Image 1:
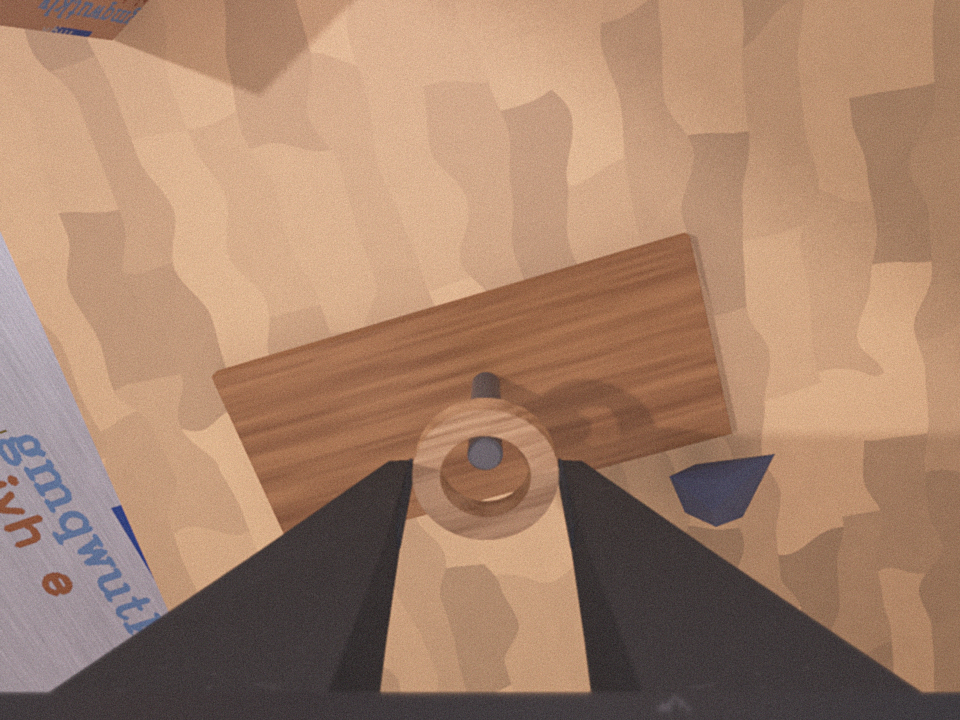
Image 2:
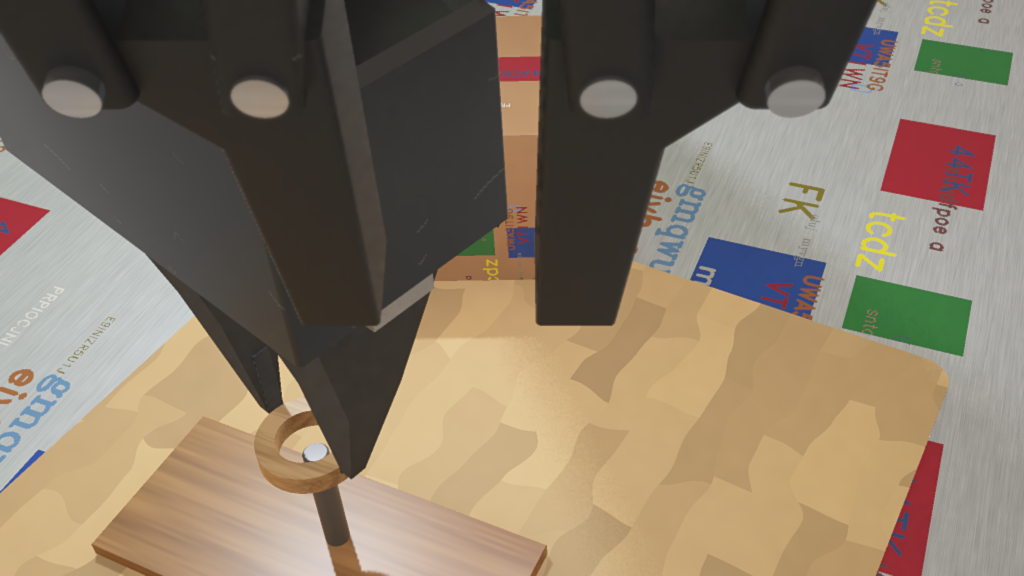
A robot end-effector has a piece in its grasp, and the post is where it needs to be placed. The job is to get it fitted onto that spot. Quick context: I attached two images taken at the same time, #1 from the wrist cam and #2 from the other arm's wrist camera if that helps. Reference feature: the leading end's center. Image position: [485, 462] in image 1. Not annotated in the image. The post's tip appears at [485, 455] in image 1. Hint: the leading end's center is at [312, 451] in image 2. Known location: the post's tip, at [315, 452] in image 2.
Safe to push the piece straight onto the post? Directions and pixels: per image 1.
Yes. It's lined up and straight, so guide it straight on.
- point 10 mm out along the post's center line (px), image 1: [484, 480]
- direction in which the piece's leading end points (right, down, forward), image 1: [0.01, -0.34, 0.94]
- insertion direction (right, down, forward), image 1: [0.00, -0.34, 0.94]
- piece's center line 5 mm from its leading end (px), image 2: [309, 439]
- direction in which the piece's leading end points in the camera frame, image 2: [0.05, 0.74, 0.67]
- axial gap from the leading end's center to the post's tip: 0.12 cm
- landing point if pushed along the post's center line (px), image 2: [313, 454]
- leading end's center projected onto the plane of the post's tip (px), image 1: [485, 459]
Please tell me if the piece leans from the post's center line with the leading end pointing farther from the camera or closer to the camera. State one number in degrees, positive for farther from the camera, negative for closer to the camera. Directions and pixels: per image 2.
0
